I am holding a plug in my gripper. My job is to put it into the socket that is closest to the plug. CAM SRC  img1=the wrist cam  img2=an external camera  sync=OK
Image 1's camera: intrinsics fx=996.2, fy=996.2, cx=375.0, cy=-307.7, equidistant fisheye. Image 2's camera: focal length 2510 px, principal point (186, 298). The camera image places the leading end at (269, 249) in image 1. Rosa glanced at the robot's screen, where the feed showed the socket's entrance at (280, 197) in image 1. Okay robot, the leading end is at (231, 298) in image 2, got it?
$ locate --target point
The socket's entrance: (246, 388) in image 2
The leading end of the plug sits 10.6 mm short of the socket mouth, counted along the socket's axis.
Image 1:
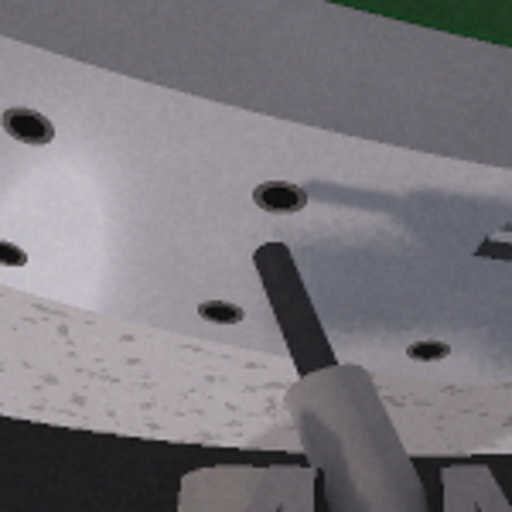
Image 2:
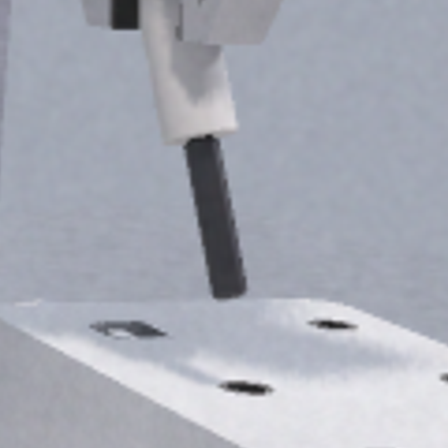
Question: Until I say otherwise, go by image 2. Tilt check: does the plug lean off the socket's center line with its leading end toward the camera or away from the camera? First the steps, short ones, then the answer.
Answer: If it were straight, the plug would be seen about 79° from end-on
It's seen about 94° from end-on
Its back end leans 94 - 79 = 15° away from the camera, so its leading end points toward the camera
So: toward
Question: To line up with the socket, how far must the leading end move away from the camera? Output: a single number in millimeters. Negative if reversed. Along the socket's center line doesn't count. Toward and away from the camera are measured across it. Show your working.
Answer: Image 2: leading end at (231, 298), socket at (246, 388)
Image 1: leading end at (269, 249), socket at (280, 197)
Let g be the gap along the axis, d the offset away from image 2's camera, and s the offset to the right in image 2
s ≈ -2.6 mm
In image 2 it looks 9.6 mm out along the axis: 0.98 g + 0.22 d = 9.6
In image 1 it looks -0.7 mm across the axis (right is positive): 0.73 d - 0.68 s = -0.7
Solving: g = 10.6 mm, d = -3.4 mm
So: 3.4
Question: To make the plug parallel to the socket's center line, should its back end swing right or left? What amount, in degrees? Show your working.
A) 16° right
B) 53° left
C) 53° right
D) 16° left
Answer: Leading end at (231, 298)
30 mm back along its center line: (180, 31)
If it were straight, that would be at (255, 24)
The difference has a component of 75.7 px left
At about 9.21 px/mm, that's 75.7 / 9.21 = 8.2 mm
Its back end leans asin(8.2 / 30) = 16° that way, so its leading end points right
So: A
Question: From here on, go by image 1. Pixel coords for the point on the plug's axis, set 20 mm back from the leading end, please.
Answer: (333, 403)
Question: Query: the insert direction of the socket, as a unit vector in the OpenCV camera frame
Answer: [0.00, -0.39, 0.92]
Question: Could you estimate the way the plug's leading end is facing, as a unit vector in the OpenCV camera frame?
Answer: [-0.36, -0.37, 0.85]
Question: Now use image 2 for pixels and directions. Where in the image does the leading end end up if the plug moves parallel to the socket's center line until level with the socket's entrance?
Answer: (222, 392)
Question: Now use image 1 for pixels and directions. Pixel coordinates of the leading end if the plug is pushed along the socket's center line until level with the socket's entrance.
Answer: (276, 175)
